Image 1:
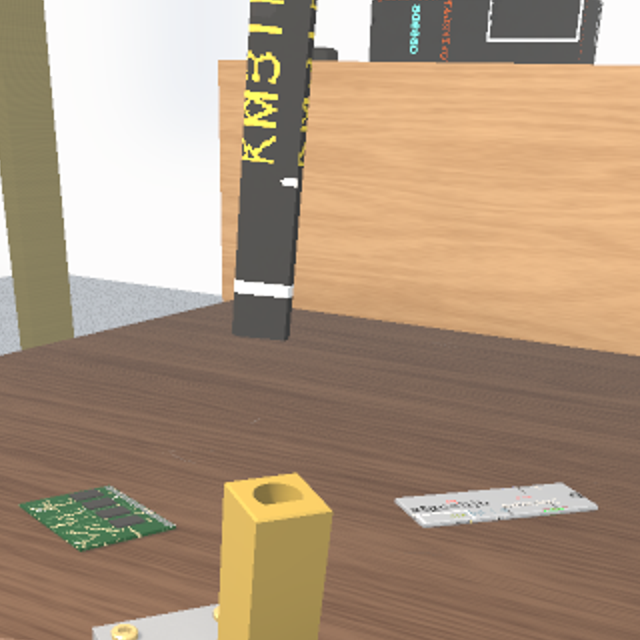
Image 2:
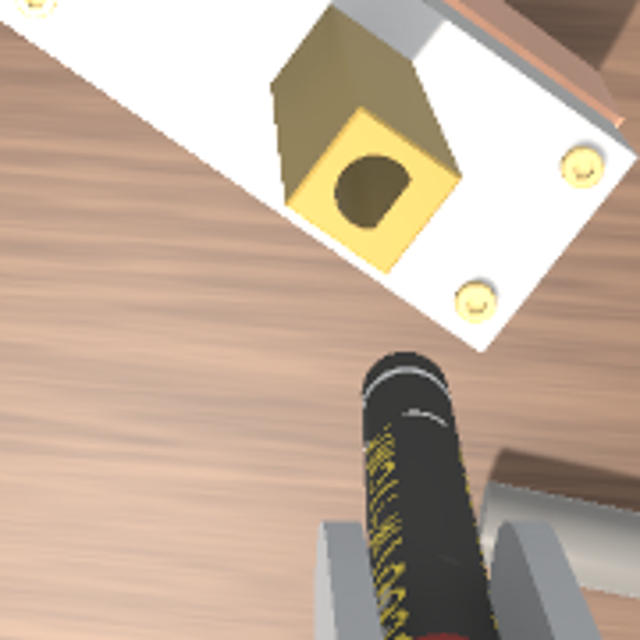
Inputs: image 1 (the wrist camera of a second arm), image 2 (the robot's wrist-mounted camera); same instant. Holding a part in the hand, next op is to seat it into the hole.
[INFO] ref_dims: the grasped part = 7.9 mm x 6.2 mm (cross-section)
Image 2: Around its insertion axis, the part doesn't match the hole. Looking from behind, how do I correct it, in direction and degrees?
Counter-clockwise by 24.6°
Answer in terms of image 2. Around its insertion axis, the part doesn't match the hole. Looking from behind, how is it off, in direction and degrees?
Clockwise by 24.6°
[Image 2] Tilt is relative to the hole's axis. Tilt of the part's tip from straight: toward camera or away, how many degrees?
Away, 8.6°
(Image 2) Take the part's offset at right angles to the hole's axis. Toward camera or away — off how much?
9.7 mm away from the camera.
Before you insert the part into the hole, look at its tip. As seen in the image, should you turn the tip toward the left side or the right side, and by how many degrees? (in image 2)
The left side, 1.7 degrees
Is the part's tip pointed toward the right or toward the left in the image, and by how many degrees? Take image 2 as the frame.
Toward the right, 1.7°
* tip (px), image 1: (260, 335)
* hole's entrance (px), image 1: (278, 495)
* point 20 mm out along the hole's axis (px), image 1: (287, 376)
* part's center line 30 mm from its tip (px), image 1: (278, 81)
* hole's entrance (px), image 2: (374, 192)
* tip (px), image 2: (405, 394)
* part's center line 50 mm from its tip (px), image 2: (431, 610)
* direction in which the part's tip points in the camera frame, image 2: [0.07, -0.07, 1.00]
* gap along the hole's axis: 28.9 mm
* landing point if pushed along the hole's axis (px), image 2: (377, 282)
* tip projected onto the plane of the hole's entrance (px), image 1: (249, 520)
